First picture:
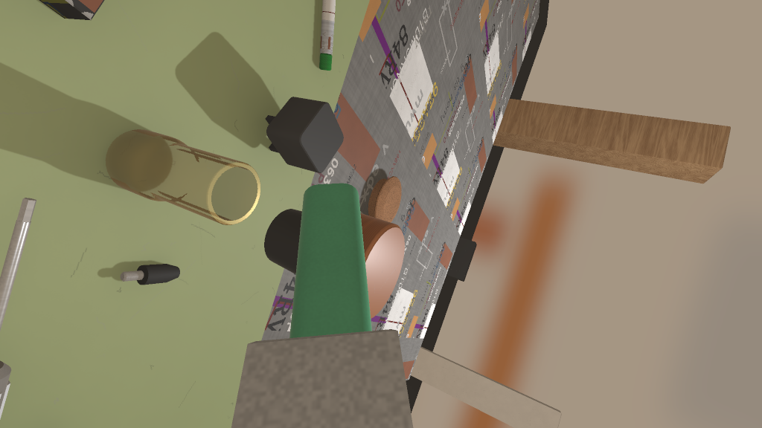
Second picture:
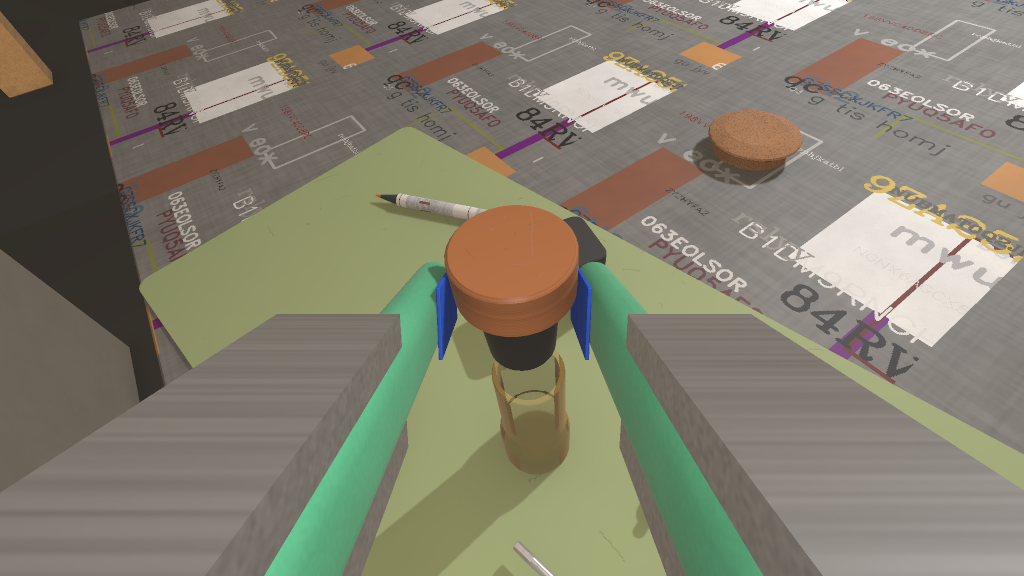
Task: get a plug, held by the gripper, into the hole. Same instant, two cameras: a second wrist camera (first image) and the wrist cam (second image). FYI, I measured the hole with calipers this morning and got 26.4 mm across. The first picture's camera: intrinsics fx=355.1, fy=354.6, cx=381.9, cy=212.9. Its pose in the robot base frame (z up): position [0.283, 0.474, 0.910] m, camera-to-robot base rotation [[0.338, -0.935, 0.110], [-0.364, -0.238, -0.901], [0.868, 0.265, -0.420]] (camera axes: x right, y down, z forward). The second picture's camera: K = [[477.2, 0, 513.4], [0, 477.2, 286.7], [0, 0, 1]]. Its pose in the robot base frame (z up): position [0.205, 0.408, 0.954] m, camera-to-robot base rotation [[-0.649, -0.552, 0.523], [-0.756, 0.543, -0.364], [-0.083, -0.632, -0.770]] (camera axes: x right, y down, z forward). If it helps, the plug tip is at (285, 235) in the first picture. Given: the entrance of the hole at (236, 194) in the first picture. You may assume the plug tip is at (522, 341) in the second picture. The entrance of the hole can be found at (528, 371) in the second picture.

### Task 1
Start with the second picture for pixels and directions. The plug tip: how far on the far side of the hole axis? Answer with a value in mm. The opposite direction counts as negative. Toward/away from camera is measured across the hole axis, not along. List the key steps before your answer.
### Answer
The second picture: tip at (522, 341), hole at (528, 371)
The first picture: tip at (285, 235), hole at (236, 194)
Let g be the gap along the axis, d the offset away from the second picture's camera, and s the offset to the right in the second picture
s ≈ -0.8 mm
In the second picture it looks 10.0 mm out along the axis: 0.49 g + 0.87 d = 10.0
In the first picture it looks 9.3 mm across the axis (down is positive): -0.8 d + 0.6 s = 9.3
Solving: g = 42.1 mm, d = -12.2 mm
Final answer: -12.2
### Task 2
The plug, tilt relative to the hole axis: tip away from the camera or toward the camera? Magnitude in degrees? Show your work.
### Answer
If it were straight, the plug would be seen about 33° from end-on
It's seen about 33° from end-on
Its back end leans 33 - 33 = 0°
Final answer: 0 deg
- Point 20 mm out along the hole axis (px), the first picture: (266, 204)
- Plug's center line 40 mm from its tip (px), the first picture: (370, 268)
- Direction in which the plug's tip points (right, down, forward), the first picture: [-0.87, -0.26, 0.42]
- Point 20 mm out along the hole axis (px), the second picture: (525, 345)
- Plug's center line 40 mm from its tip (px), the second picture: (512, 260)
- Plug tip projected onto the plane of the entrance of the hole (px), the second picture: (529, 398)
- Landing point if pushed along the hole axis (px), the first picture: (215, 208)
